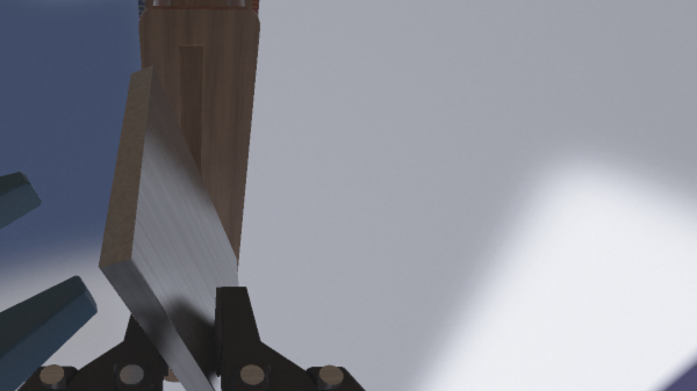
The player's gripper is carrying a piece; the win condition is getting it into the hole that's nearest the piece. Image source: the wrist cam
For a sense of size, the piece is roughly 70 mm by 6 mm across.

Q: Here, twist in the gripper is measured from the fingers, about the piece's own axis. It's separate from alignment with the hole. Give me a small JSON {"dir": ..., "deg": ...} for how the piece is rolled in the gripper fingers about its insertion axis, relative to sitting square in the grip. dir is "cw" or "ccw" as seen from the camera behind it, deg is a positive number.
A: {"dir": "ccw", "deg": 21}
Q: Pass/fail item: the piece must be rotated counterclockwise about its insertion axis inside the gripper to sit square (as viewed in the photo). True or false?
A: False
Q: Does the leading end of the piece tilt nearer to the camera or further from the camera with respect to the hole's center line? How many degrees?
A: 0 degrees
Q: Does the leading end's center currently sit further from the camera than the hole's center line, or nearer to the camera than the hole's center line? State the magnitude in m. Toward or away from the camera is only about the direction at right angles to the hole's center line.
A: 0.0059 m nearer
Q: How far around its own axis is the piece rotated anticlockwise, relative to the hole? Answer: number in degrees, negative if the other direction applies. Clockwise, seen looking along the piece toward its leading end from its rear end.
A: 21
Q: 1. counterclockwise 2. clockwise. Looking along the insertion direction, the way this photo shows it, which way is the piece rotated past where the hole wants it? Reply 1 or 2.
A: 1
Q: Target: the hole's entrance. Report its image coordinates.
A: [191, 156]
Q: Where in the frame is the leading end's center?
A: [191, 180]
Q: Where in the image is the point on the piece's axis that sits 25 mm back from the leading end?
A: [191, 235]
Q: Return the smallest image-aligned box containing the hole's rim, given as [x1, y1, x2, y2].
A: [180, 46, 203, 238]
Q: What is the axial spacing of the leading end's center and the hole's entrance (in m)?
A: 0.0215
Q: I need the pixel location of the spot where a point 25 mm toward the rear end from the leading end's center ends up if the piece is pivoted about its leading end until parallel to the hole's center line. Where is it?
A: [191, 235]
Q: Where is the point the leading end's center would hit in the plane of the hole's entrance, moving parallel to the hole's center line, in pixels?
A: [192, 140]
